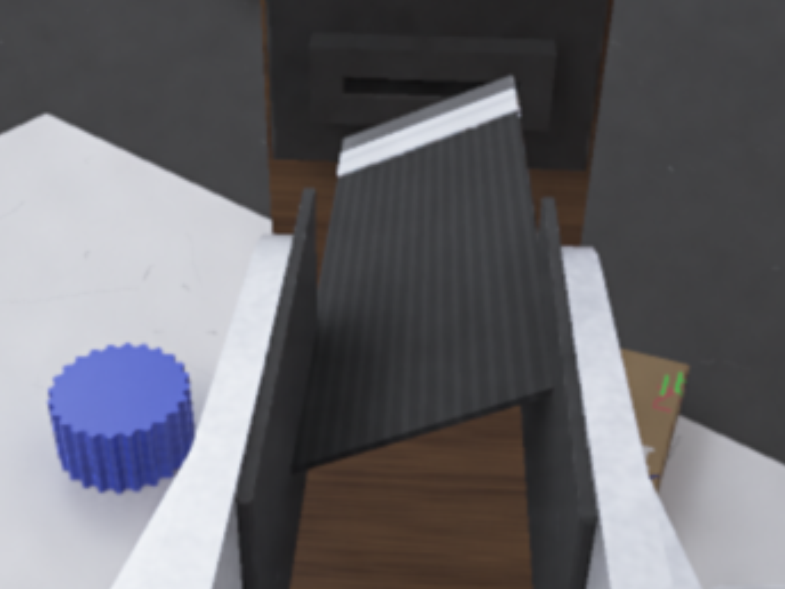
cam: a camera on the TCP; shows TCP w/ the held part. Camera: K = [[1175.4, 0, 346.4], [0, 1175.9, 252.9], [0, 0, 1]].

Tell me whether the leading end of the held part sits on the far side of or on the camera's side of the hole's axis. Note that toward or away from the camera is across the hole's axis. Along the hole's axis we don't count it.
Camera's side

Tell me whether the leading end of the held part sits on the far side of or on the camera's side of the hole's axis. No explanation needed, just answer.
Camera's side
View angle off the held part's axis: 21.7°

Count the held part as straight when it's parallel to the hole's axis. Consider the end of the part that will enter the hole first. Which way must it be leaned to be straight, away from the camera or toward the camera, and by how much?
Toward the camera, 6.6°
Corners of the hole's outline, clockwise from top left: (343, 78), (518, 84), (517, 100), (343, 94)
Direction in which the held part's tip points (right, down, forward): [0.07, -0.48, 0.88]
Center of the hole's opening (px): (430, 89)

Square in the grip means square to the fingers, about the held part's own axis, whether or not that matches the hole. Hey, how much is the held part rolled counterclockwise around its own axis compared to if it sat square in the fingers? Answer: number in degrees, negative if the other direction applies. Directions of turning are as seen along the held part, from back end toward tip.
24.0

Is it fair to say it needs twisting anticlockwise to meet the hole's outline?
No
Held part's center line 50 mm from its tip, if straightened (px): (413, 419)
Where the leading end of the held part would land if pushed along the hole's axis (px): (430, 66)
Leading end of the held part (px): (428, 111)
